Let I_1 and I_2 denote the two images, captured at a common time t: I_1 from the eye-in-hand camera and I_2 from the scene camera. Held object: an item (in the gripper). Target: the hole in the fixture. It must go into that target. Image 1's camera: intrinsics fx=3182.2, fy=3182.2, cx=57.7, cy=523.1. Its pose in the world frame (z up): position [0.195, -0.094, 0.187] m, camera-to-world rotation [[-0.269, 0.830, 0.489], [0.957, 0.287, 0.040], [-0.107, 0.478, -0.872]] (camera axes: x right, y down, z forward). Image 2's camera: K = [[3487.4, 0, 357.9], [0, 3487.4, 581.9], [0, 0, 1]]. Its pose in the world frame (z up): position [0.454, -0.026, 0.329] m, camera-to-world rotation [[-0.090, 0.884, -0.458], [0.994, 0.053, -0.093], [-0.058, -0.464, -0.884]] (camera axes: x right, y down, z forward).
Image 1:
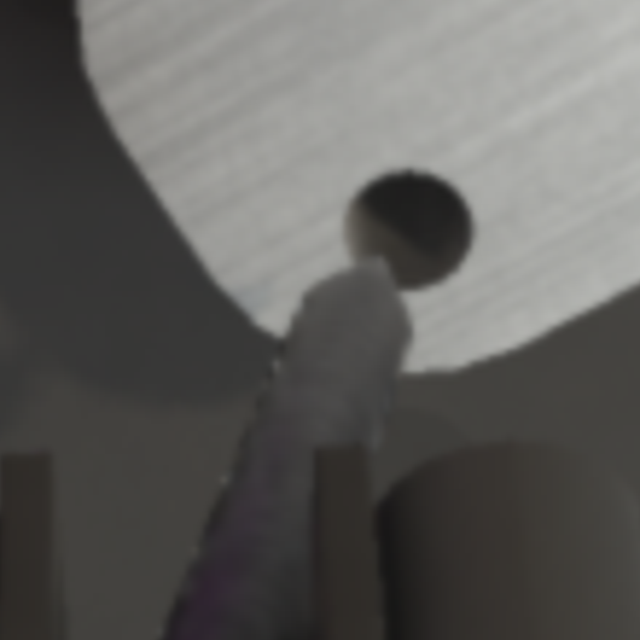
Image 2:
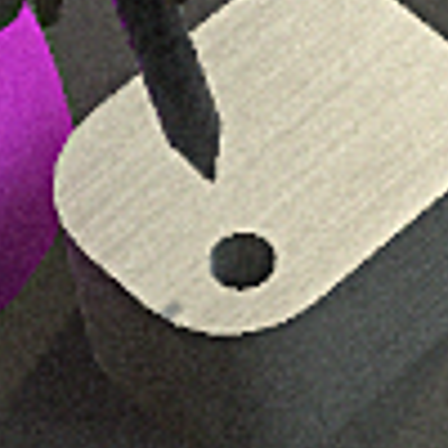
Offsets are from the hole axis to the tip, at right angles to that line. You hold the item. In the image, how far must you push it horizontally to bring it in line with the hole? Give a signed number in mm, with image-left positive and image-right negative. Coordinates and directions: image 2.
-1.7 mm
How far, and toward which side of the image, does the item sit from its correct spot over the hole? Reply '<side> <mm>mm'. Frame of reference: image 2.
left 1.7mm
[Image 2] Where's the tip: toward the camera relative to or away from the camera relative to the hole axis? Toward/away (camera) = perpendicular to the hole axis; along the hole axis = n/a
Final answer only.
away
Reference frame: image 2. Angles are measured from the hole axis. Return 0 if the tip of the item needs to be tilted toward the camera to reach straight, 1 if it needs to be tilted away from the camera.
1
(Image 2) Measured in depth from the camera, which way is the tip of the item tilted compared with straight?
Toward the camera
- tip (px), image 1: (376, 264)
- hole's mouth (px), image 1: (408, 230)
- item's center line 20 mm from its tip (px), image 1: (317, 423)
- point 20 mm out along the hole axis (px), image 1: (403, 393)
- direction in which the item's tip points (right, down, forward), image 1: [0.22, -0.43, 0.87]
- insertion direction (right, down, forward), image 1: [0.11, -0.48, 0.87]
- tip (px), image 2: (211, 179)
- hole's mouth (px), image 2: (242, 261)
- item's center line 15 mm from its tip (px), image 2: (178, 90)
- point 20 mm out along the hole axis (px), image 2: (224, 149)
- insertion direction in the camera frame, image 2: [0.06, 0.46, 0.88]
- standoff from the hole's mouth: 11.2 mm
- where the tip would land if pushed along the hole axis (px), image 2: (222, 240)
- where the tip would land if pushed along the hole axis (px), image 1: (380, 179)
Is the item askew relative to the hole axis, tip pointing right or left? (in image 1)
right
